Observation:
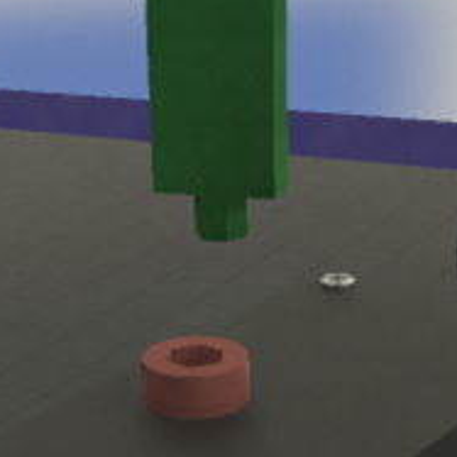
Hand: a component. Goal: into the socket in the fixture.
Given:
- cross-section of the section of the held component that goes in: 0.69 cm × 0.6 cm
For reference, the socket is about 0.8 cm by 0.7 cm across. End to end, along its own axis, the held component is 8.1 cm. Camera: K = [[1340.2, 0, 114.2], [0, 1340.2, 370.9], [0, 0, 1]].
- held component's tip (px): (221, 235)
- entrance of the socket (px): (195, 355)
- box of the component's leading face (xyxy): [195, 227, 246, 242]
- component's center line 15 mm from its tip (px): (218, 116)
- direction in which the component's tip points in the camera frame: [0.05, 0.92, 0.38]
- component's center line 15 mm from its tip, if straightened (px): (218, 116)

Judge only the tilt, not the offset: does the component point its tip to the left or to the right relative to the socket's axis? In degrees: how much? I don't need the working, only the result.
0 degrees

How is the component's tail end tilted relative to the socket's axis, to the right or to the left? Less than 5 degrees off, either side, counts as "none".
none

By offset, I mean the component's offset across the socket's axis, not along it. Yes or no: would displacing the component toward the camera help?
Yes

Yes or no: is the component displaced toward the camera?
No

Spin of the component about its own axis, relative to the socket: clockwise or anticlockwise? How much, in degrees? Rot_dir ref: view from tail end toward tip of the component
19 degrees anticlockwise
